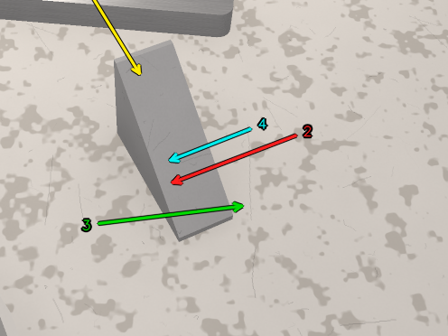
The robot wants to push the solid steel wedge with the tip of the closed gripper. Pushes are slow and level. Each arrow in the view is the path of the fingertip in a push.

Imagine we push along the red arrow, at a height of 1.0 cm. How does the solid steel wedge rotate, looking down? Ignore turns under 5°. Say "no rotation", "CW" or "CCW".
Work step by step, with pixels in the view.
The push goes from (295, 135) to (173, 182).
In the view, it goes mostly left.
The center of mass is at (164, 136). Projected to the push's height, it's at (164, 144).
The push's line passes below the center of mass.
Pushing left, below the center of mass, turns it clockwise.
Answer: CW
